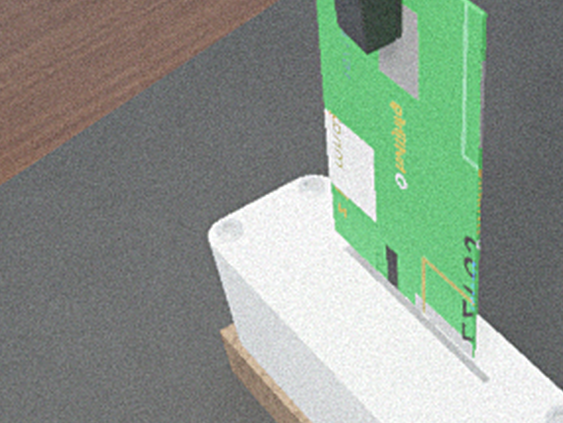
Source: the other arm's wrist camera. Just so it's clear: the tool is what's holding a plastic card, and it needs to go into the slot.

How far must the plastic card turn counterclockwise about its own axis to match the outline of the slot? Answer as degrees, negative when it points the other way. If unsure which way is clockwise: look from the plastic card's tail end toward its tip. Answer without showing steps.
-0.5
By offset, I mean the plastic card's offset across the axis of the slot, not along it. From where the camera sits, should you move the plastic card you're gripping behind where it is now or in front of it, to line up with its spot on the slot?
In front
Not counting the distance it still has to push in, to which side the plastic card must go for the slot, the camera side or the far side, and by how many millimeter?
To the camera side, 4.0 mm.
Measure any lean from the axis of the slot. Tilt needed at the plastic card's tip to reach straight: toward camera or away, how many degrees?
Away, 3.1°
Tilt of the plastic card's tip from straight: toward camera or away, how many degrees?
Toward, 3.1°
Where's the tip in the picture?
(401, 291)
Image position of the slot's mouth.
(413, 310)
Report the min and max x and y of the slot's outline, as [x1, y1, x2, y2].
[343, 245, 490, 383]
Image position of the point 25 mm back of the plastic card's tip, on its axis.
(399, 207)
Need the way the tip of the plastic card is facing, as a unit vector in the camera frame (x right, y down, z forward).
[-0.05, 0.69, 0.73]
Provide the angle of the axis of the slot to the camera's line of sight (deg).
42.6
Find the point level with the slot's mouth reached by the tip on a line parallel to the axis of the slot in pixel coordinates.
(402, 299)
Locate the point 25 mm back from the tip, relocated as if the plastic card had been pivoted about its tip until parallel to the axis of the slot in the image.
(389, 212)
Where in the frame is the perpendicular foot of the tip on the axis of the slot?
(412, 303)
